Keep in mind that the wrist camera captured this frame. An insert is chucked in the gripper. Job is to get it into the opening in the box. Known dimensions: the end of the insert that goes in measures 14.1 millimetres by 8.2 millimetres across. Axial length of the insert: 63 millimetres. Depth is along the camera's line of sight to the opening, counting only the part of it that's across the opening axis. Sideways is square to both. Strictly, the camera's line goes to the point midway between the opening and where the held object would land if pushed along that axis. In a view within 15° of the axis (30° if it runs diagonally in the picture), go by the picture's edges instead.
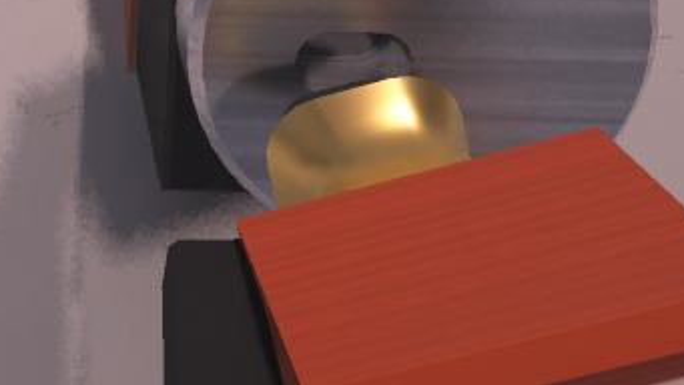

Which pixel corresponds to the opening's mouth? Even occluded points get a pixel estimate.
(353, 63)
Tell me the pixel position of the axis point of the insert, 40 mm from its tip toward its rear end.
(482, 339)
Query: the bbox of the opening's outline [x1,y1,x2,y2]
[295, 31, 411, 94]
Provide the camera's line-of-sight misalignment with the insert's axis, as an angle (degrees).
33°
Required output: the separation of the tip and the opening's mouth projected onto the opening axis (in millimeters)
7.0 mm
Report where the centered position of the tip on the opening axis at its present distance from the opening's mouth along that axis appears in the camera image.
(369, 88)
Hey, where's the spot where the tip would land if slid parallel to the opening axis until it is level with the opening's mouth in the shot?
(323, 89)
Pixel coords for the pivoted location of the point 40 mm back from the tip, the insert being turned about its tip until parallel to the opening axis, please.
(457, 335)
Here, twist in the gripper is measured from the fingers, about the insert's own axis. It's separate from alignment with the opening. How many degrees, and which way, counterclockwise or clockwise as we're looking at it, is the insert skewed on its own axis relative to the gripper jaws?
17 degrees counterclockwise
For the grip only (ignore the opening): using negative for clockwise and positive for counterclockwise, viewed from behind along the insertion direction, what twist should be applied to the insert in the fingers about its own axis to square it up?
-17°
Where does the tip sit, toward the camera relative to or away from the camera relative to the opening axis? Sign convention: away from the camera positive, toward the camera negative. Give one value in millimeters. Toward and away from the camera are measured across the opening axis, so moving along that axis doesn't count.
1.3
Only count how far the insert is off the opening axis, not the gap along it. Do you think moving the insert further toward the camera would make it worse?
No
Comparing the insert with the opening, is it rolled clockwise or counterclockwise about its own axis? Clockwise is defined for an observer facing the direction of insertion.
counterclockwise
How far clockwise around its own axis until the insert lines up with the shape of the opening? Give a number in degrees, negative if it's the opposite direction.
17
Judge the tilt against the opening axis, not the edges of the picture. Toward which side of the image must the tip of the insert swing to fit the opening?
Right
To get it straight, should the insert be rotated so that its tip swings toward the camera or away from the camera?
Away from the camera
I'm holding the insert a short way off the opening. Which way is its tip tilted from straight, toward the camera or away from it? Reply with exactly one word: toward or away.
toward
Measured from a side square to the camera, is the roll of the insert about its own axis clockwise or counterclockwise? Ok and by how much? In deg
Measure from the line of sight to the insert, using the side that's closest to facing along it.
clockwise, 17°
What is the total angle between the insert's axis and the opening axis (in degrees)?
3°
